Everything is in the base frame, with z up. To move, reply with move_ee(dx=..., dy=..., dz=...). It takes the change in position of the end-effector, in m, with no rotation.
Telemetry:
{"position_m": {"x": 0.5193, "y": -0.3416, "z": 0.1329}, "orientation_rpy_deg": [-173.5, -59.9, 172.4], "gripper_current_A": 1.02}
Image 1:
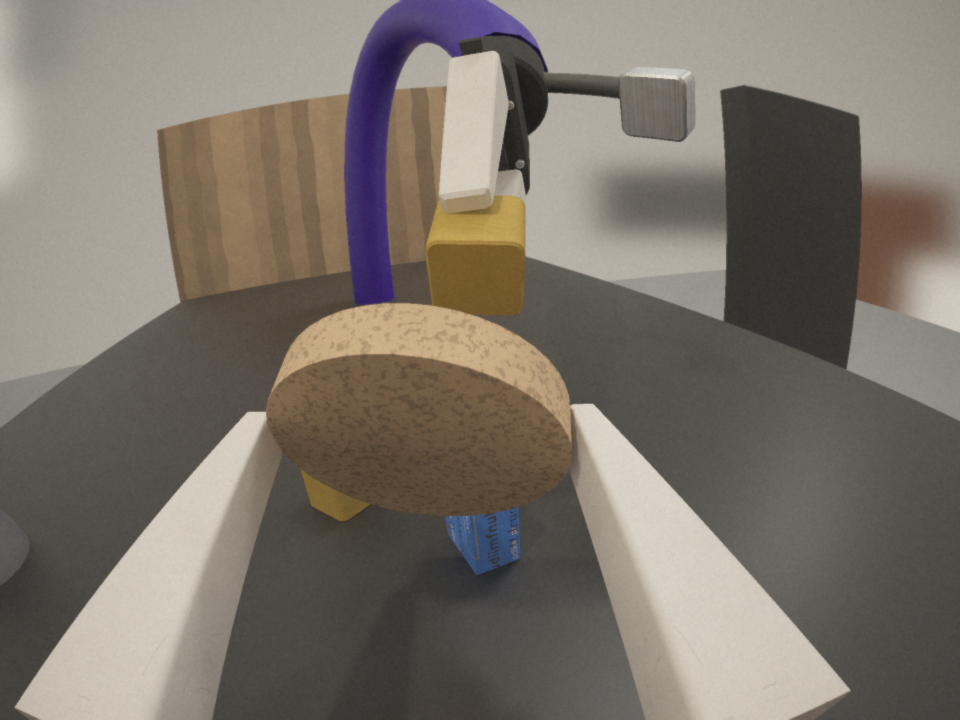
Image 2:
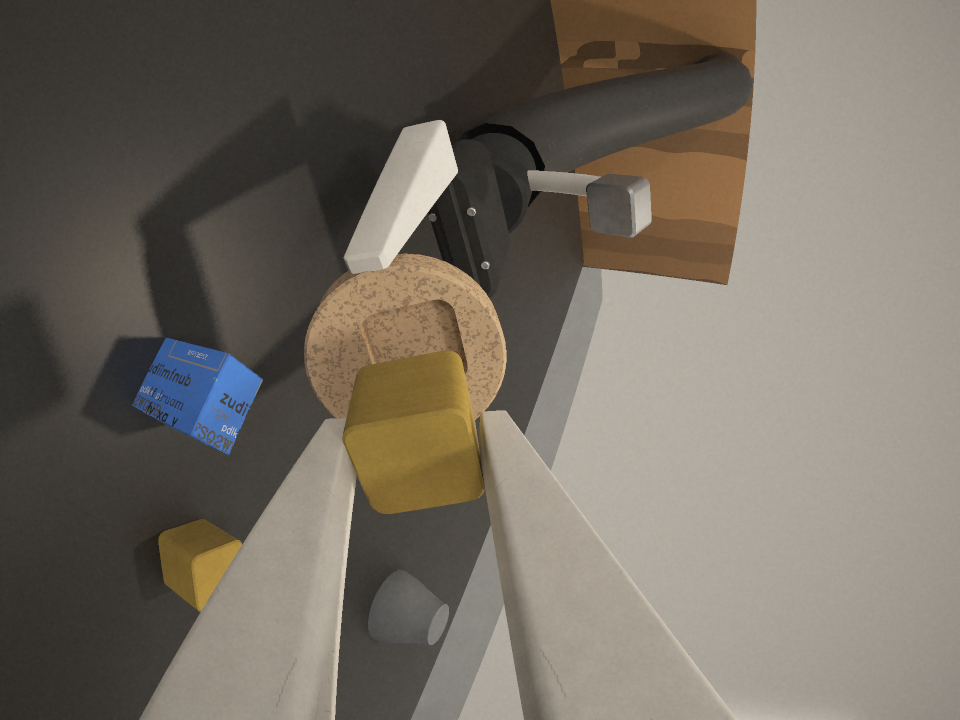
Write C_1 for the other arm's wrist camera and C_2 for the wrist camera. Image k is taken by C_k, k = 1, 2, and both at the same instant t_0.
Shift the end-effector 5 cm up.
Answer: move_ee(dx=0.0000, dy=0.0000, dz=0.0500)
